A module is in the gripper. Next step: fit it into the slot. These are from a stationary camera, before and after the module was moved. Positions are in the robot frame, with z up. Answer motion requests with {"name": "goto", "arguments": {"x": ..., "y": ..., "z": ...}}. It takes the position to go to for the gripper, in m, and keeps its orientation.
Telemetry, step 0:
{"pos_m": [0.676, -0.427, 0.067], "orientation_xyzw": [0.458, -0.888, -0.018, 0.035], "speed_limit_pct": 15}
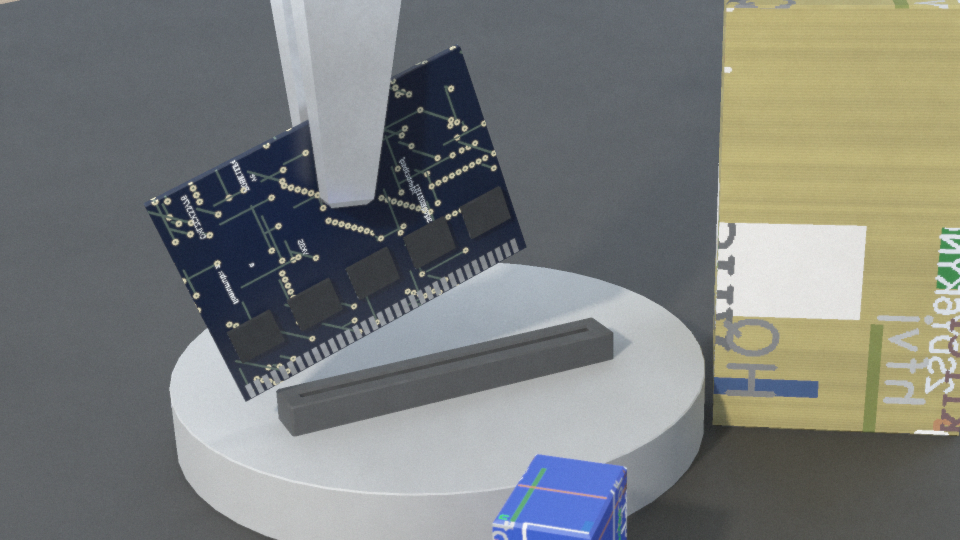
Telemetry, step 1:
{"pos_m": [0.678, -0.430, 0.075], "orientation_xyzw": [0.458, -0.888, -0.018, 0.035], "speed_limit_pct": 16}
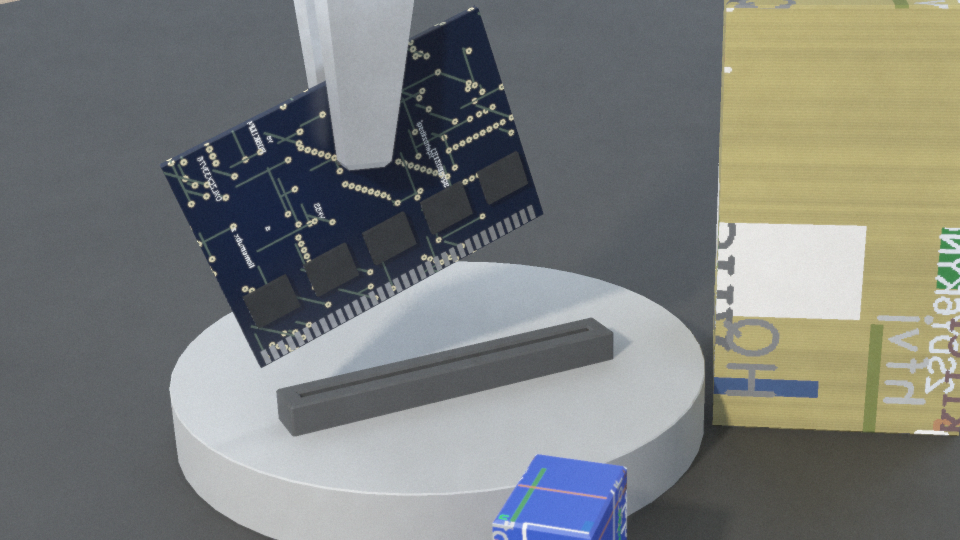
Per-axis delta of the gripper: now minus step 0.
[0.002, -0.003, 0.008]

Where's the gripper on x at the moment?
0.678 m

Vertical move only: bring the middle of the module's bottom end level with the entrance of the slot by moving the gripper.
{"name": "goto", "arguments": {"x": 0.678, "y": -0.430, "z": 0.055}}
